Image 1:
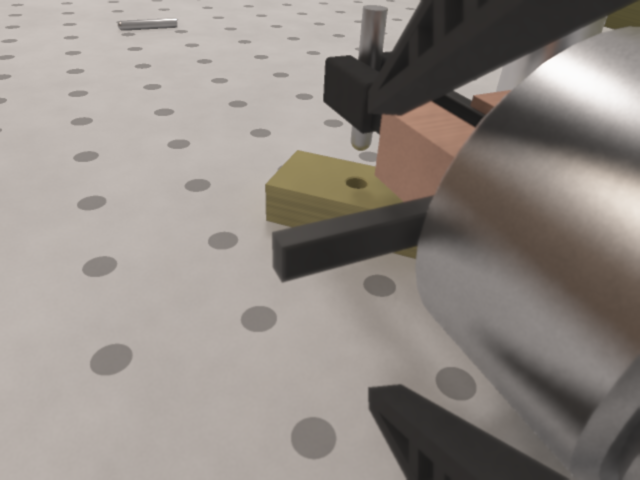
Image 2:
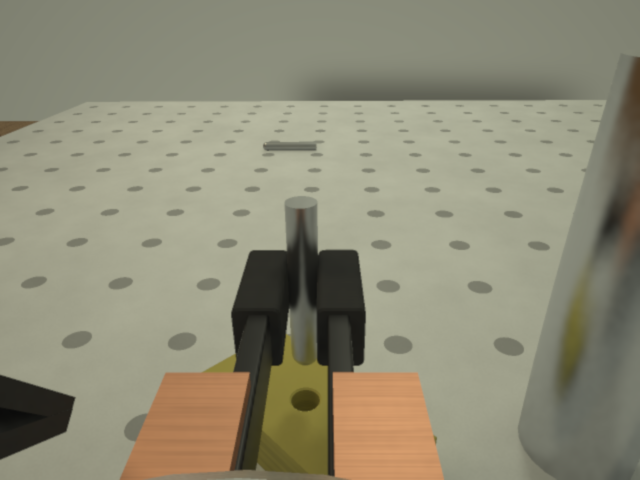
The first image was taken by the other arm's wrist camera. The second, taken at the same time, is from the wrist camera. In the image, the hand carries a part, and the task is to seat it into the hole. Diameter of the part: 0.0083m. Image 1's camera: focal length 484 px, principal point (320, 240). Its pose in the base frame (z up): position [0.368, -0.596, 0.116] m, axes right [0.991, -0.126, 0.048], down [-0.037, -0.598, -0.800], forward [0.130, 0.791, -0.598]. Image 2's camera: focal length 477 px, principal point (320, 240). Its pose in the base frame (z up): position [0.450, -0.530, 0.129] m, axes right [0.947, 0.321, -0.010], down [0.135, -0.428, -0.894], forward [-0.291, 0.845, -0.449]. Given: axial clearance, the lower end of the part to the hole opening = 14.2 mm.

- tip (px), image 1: (360, 149)
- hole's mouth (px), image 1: (356, 182)
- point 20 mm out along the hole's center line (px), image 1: (361, 137)
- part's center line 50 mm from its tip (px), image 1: (374, 12)
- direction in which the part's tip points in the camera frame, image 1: [-0.05, 0.80, 0.60]
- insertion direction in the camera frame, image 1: [-0.05, 0.80, 0.60]
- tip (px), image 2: (305, 361)
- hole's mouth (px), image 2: (305, 399)
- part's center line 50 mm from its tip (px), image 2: (301, 207)
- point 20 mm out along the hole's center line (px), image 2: (303, 348)
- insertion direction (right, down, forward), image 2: [0.01, 0.89, 0.45]
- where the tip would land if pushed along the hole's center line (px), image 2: (306, 397)
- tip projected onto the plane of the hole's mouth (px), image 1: (356, 181)

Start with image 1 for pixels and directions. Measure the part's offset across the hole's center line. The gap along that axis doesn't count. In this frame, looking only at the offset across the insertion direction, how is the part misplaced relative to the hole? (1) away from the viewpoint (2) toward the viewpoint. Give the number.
1

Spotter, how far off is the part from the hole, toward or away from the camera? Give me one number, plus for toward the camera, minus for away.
-0.9 mm

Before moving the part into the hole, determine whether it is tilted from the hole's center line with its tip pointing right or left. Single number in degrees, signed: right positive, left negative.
0

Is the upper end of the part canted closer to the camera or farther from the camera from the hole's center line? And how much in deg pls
0°
